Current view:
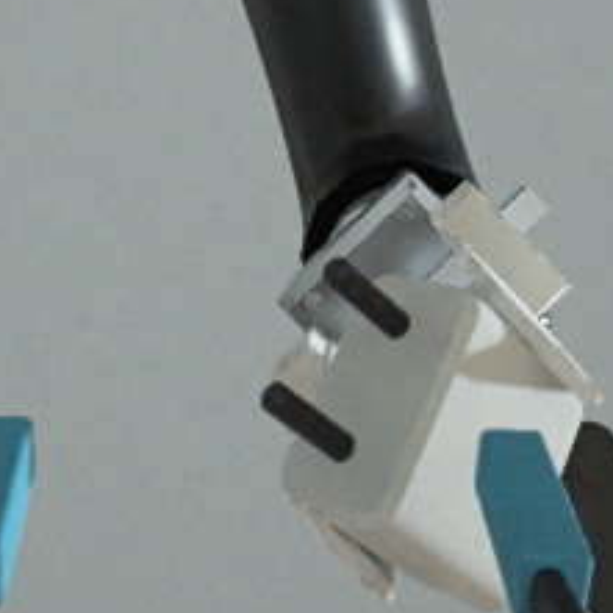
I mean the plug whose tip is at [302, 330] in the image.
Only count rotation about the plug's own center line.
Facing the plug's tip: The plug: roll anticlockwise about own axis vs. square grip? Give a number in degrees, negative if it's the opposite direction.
29

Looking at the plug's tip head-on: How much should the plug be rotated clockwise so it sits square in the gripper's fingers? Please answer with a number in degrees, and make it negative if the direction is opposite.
29

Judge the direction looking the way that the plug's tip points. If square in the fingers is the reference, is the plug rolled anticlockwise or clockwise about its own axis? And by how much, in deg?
Clockwise, 29°
